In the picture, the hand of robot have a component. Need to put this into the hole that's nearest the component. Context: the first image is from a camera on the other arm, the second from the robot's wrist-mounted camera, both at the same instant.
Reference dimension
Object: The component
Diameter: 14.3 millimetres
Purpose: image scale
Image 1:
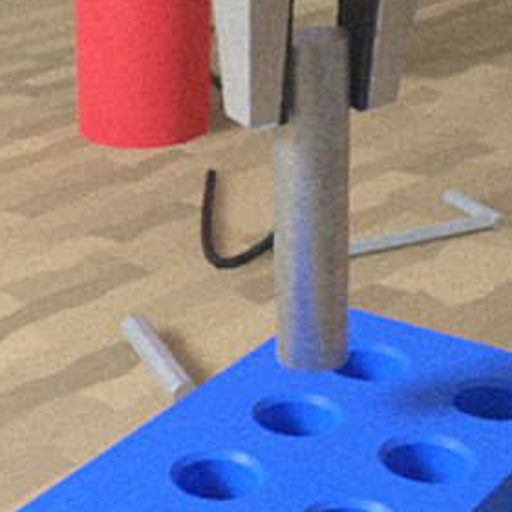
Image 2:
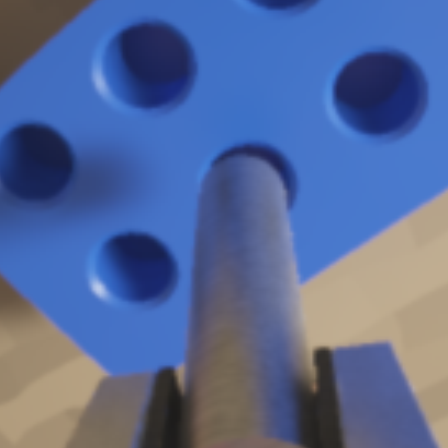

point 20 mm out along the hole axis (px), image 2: [244, 232]
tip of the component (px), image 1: [312, 356]
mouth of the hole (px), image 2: [247, 187]
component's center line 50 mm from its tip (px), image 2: [248, 385]
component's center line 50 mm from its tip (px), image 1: [310, 119]
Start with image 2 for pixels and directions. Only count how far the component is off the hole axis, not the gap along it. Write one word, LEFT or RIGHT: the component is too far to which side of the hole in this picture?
LEFT
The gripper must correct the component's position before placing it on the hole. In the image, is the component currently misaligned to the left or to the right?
To the left
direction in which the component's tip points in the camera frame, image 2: [-0.07, -0.56, 0.83]
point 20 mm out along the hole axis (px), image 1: [300, 330]
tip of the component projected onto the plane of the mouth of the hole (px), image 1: [308, 425]
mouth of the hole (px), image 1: [296, 414]
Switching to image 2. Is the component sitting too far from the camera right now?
No
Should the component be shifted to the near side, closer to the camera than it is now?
No
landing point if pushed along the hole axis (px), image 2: [244, 161]
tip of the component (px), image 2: [241, 195]
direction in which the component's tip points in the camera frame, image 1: [0.12, 0.88, 0.46]
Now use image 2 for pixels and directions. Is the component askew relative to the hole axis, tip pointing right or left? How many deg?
left, 3°
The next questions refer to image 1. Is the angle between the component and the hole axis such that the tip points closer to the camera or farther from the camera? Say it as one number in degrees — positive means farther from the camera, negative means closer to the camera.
-1
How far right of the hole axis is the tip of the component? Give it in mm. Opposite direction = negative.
2.5
